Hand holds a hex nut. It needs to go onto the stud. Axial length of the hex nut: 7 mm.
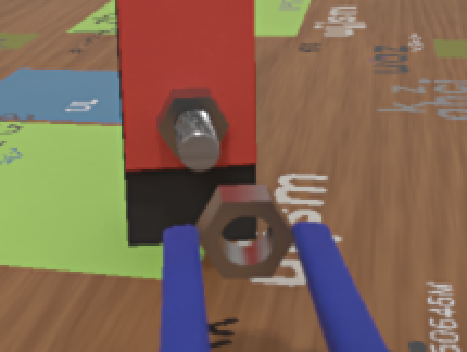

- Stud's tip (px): (199, 152)
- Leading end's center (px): (242, 221)
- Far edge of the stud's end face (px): (204, 170)
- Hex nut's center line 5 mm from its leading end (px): (245, 235)
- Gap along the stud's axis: 27.9 mm
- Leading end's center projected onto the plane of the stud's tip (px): (223, 159)
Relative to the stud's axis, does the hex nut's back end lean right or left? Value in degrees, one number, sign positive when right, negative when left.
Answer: -2
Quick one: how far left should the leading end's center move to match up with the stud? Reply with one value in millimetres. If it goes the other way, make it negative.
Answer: 3.9
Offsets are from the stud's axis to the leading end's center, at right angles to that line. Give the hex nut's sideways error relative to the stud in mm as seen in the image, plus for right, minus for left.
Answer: +3.9 mm
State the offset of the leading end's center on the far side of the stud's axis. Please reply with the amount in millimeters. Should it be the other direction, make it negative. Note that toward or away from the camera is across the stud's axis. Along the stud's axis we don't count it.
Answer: 2.6
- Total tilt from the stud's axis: 2°
